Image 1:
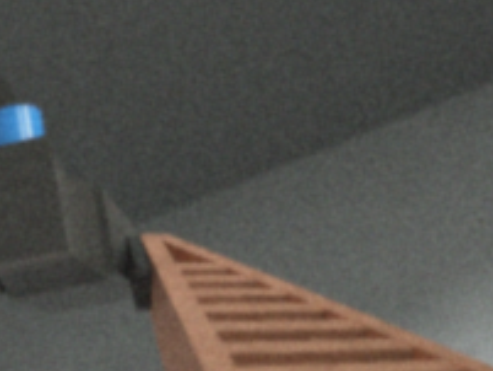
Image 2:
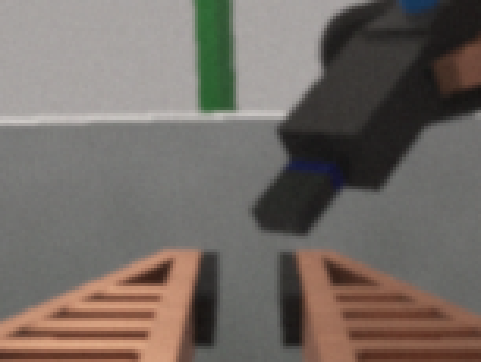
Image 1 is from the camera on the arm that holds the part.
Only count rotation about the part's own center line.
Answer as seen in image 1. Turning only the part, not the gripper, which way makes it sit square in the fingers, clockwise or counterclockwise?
clockwise

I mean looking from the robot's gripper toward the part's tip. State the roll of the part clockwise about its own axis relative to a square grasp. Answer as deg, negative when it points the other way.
-9
